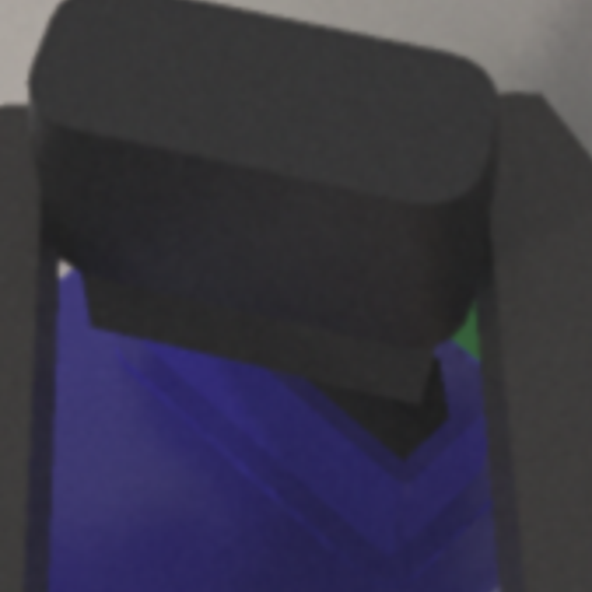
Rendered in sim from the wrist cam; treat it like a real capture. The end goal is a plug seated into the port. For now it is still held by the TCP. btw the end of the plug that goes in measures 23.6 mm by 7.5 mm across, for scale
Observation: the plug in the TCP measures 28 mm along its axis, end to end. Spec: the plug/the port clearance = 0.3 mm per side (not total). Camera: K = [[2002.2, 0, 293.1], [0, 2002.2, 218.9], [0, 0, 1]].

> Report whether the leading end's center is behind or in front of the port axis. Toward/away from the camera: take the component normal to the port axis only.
In front

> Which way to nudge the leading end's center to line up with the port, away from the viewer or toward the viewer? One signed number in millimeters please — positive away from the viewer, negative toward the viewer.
4

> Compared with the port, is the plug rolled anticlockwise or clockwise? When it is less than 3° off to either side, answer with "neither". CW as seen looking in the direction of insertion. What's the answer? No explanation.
Anticlockwise

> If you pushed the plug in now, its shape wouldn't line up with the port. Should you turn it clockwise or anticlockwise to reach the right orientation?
Turn it clockwise.

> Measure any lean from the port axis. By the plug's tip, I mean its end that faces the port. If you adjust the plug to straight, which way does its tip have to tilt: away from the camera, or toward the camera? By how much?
Toward the camera, 4 degrees

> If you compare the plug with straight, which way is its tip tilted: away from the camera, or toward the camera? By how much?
Away from the camera, 4 degrees

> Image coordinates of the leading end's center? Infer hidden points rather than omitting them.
(268, 321)

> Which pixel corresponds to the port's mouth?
(317, 323)

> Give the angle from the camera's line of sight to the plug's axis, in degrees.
28°

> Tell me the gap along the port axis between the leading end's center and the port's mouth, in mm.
6 mm

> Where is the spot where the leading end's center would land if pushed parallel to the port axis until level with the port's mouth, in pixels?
(265, 365)

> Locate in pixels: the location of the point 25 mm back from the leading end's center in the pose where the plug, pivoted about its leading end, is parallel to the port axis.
(283, 99)

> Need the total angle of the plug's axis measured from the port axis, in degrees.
4°
